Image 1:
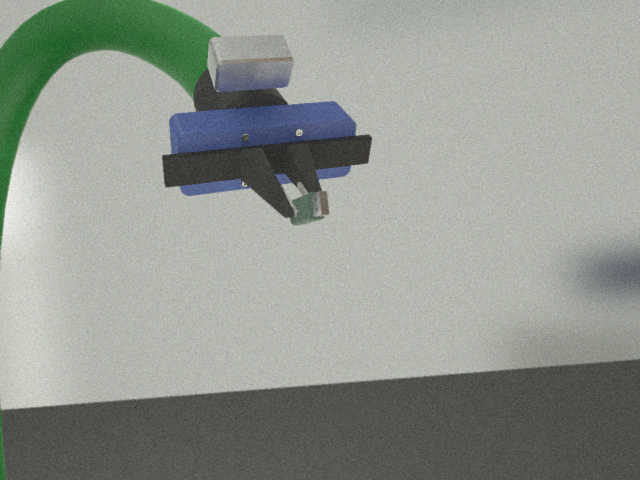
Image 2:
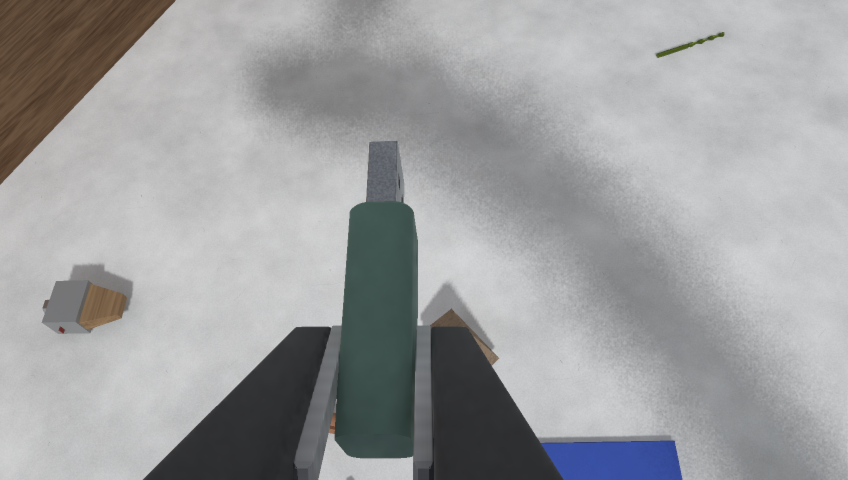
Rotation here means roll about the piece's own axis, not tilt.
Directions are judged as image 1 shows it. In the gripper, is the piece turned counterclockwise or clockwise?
clockwise

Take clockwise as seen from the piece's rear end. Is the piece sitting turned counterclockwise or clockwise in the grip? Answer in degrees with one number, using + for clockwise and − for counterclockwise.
-4

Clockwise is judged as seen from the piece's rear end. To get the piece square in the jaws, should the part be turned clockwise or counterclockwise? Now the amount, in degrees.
4° clockwise

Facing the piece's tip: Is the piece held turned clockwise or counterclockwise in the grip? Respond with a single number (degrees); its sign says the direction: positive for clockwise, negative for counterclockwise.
+4
